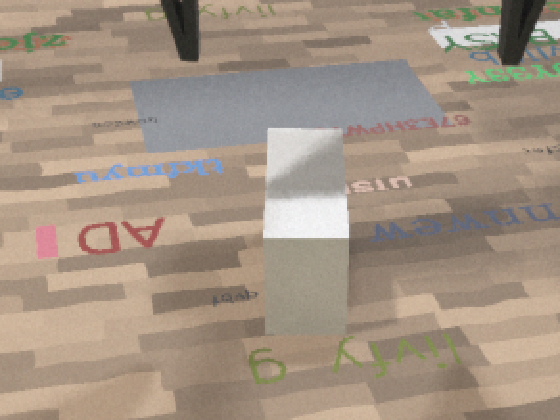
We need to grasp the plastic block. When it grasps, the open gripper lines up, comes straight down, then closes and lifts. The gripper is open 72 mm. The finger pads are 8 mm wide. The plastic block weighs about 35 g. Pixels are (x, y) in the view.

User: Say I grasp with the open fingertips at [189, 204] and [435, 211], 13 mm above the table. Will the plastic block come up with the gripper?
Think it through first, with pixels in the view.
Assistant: Way in: clear.
The fingers overlap it by 18 mm from their tips.
Width at the pads: 21 mm
Once gripped, the pads press on it head-on.
Weight: about 35 g
Center of mass: [305, 227], 15 mm horizontally from the middle of where it's gripped
The pads can hold that.
Answer: Yes
